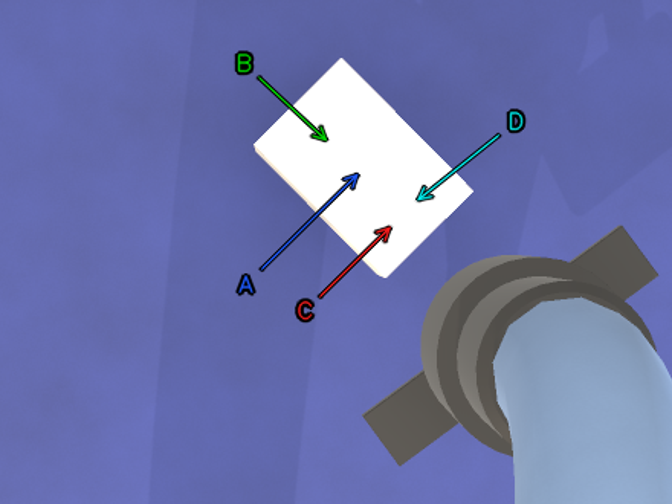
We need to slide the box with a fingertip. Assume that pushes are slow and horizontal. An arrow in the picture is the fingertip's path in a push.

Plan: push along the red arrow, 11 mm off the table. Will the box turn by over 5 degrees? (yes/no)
yes
